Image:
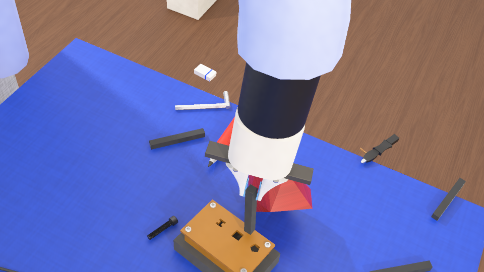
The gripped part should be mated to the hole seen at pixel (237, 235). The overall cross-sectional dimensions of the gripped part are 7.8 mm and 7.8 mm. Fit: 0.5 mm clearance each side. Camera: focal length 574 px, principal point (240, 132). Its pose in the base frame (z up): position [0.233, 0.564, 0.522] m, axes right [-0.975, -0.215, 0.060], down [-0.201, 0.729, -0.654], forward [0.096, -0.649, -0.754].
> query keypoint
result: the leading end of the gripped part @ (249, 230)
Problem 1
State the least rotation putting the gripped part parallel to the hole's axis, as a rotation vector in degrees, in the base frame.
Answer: [-2, -3, 0]
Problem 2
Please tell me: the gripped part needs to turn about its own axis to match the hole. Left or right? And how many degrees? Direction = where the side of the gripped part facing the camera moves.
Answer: Can't tell exactly from this view: probably between 8 degrees left and 26 degrees right. A closer look or another angle would help.
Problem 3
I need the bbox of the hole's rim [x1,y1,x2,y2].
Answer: [231, 229, 243, 240]
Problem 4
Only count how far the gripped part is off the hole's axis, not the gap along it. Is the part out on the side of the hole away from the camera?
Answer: Yes
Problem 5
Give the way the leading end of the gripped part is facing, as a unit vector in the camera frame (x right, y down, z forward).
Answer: [-0.01, 0.68, 0.73]
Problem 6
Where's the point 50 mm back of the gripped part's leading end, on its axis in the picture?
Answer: (251, 199)
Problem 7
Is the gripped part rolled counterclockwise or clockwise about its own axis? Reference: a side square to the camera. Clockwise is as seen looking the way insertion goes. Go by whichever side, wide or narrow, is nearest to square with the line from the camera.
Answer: clockwise
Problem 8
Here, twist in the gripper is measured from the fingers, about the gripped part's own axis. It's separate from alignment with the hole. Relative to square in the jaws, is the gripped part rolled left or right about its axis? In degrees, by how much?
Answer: Hard to tell from this view: probably between 48 degrees left and 14 degrees left. A closer look or another angle would help.
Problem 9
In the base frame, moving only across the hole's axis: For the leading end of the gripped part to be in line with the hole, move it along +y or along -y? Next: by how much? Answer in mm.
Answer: +y, 5.2 mm
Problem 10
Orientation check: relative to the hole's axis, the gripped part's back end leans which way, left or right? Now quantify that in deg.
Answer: left, 3 degrees
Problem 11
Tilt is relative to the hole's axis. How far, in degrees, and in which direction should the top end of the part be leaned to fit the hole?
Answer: 3° to the right
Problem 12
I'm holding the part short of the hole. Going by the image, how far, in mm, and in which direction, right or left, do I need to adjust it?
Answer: 11.0 mm, left
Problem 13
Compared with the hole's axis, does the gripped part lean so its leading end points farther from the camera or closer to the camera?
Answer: closer
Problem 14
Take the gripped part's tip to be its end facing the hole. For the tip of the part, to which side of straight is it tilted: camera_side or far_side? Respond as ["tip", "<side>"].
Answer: ["tip", "camera_side"]
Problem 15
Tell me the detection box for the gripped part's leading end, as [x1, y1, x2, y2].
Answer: [244, 225, 255, 235]
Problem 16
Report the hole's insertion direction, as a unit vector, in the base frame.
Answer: [0.00, 0.00, -1.00]
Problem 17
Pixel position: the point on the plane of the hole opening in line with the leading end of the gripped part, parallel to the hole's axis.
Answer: (249, 233)
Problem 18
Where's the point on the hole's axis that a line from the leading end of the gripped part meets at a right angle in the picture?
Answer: (237, 232)
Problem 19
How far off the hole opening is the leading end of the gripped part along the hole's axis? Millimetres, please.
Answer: 4.9 mm
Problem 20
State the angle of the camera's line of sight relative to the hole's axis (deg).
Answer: 31 degrees
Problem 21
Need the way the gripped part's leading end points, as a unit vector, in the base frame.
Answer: [-0.05, 0.03, -1.00]
